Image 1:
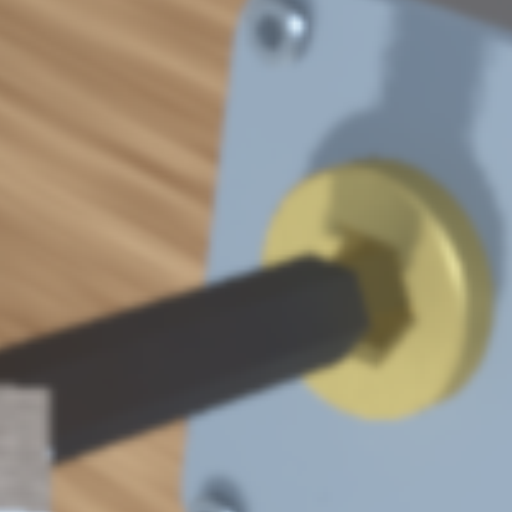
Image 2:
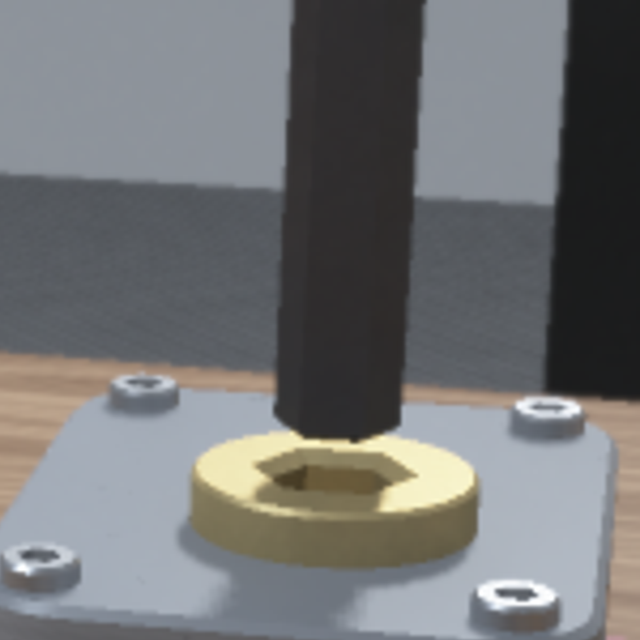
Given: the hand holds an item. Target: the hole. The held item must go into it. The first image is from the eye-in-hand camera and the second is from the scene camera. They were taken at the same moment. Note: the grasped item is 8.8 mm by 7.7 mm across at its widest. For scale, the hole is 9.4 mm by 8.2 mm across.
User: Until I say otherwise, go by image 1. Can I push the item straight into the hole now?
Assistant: Yes. It's lined up and straight, so slide it straight in.
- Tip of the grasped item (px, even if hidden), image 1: (331, 306)
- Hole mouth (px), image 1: (357, 295)
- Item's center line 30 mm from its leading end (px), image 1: (50, 399)
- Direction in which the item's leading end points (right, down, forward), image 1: [0.68, -0.23, 0.70]
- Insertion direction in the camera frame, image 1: [0.67, -0.24, 0.70]
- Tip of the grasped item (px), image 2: (336, 427)
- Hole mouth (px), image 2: (334, 470)
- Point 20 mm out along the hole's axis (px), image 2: (346, 195)
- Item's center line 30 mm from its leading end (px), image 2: (358, 6)
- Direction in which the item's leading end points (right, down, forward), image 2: [0.03, 0.95, 0.31]
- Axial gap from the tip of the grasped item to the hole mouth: 3.2 mm
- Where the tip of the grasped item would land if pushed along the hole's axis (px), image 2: (334, 469)
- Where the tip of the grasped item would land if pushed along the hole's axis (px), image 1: (357, 296)
